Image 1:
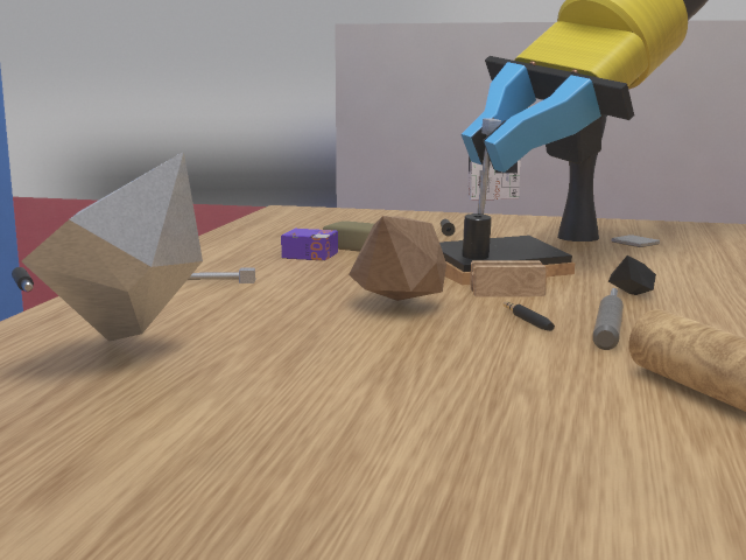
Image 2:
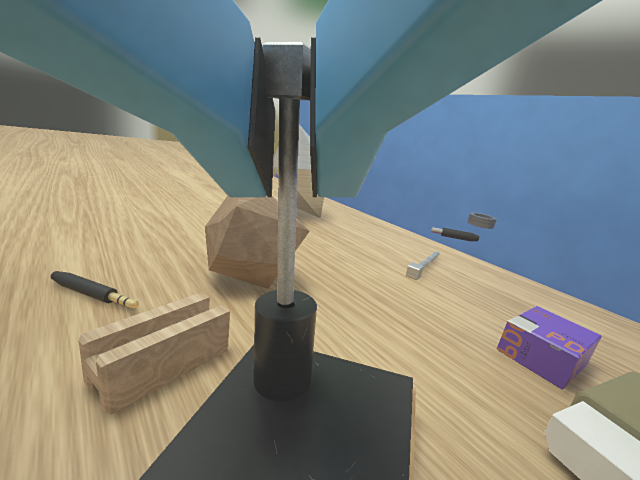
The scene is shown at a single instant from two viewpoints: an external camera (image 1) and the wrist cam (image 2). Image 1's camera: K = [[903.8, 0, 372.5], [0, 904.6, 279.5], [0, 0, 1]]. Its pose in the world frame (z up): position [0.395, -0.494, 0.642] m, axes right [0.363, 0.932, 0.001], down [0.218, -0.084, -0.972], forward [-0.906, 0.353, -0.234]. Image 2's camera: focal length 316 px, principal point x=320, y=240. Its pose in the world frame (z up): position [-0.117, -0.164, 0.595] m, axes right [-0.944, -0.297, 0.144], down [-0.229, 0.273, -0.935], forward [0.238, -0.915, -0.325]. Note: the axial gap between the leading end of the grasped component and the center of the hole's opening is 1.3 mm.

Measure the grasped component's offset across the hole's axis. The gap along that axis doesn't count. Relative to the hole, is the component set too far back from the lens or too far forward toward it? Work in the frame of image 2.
Too far forward toward the lens, 1.8 mm.
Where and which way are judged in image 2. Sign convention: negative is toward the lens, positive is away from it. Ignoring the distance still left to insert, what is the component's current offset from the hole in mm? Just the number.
-1.8
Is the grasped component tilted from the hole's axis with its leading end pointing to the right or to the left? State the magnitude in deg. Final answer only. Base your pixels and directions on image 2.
1 deg right
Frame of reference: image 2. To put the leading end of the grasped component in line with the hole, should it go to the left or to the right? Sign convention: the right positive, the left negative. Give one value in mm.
0.3
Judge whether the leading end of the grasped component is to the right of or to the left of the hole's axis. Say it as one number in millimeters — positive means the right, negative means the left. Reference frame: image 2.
-0.3
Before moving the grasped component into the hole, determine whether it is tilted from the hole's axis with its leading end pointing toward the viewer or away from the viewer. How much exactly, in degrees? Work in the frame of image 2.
4 deg away
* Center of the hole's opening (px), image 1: x=478, y=216
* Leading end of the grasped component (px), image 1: x=480, y=214
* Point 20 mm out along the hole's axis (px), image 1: x=480, y=184
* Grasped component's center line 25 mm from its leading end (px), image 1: x=485, y=173
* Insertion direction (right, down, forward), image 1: [-0.03, 0.95, 0.30]
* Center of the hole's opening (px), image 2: x=286, y=302
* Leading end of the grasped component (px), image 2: x=285, y=302
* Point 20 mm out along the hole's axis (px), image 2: x=289, y=231
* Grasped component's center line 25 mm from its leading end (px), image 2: x=287, y=209
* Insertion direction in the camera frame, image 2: [-0.08, 0.95, 0.31]
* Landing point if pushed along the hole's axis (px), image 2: x=285, y=306
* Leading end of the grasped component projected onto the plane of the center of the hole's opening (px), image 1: x=480, y=216
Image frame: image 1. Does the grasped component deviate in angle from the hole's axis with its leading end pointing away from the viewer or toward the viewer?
Toward
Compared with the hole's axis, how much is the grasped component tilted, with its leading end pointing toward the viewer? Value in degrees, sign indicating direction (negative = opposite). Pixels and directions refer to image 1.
2
